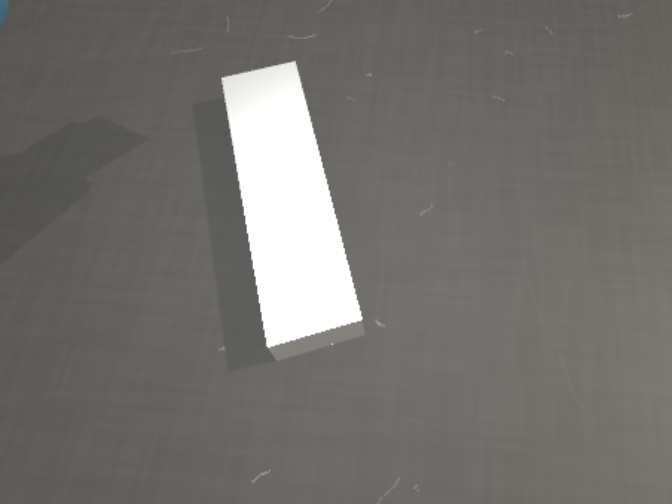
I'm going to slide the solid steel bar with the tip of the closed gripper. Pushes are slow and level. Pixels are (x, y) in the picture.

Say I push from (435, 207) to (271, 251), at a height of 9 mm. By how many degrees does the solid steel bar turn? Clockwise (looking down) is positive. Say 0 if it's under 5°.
32
